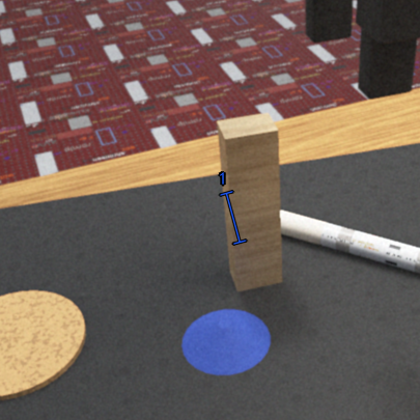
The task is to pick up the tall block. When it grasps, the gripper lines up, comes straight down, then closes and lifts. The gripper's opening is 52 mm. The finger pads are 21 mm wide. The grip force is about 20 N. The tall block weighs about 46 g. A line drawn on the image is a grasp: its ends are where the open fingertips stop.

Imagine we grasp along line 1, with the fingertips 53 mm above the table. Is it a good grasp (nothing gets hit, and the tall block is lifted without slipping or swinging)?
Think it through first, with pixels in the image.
Open fingertips: (226, 193) and (239, 242)
Way in: clear.
The fingers overlap it by 63 mm from their tips.
Width at the pads: 21 mm
Once gripped, the pads press on it head-on.
Weight: about 46 g
Center of mass: (252, 207), 11 mm horizontally from the middle of where it's gripped
The pads can hold that.
Answer: Yes.
